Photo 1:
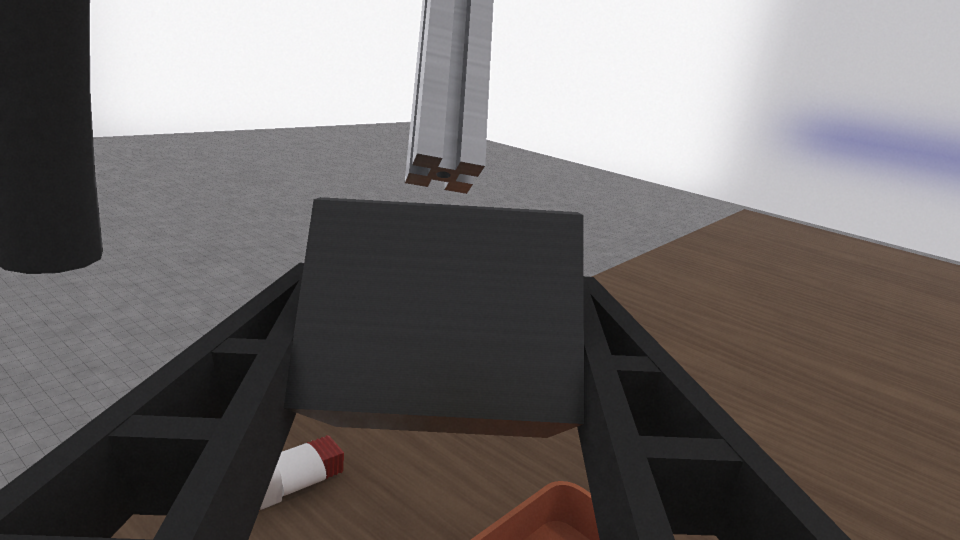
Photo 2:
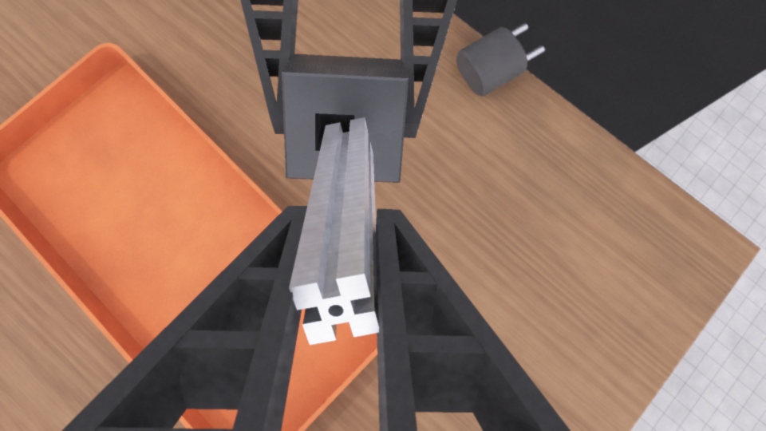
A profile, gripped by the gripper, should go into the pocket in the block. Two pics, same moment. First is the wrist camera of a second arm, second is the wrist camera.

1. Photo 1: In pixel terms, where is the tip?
(443, 174)
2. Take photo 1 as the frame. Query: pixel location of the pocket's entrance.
(468, 248)
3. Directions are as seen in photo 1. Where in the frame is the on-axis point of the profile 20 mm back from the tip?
(451, 61)
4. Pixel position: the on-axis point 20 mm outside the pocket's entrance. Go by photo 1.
(475, 128)
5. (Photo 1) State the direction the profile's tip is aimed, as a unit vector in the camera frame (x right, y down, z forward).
[-0.05, 0.95, -0.31]
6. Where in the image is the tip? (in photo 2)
(349, 140)
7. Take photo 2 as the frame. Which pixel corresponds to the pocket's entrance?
(334, 133)
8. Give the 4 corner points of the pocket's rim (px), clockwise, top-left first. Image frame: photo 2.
(315, 113), (354, 115), (353, 152), (315, 150)
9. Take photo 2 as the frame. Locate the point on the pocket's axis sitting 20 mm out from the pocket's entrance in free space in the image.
(330, 161)
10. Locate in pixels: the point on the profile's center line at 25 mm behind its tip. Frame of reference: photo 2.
(346, 181)
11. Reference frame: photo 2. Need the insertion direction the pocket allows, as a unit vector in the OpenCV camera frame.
[-0.03, -0.48, 0.88]
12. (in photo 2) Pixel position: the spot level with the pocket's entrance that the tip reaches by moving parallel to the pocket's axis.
(350, 126)
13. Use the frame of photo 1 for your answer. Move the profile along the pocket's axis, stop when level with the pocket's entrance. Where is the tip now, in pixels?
(438, 241)
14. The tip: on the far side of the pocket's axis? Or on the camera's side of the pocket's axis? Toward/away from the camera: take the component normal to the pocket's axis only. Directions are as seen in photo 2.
Camera's side
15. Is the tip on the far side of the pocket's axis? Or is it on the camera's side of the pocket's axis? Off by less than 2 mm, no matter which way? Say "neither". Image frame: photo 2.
Camera's side
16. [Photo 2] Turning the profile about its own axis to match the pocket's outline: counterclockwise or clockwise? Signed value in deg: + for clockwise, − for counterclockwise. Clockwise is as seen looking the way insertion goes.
15
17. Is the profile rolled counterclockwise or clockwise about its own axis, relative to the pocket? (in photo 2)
Counterclockwise
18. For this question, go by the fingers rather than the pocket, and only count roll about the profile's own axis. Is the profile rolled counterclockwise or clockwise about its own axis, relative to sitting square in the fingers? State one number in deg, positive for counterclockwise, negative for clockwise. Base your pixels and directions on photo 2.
15
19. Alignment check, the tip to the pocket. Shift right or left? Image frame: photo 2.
Left
